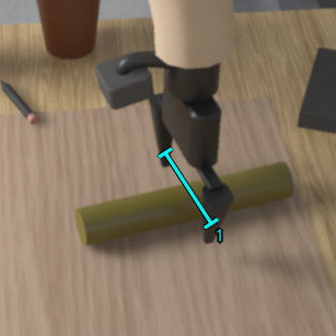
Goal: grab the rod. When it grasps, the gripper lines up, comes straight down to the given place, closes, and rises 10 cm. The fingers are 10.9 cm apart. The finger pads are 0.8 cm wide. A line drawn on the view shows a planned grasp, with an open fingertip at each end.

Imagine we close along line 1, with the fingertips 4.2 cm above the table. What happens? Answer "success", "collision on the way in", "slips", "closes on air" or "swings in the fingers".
closes on air
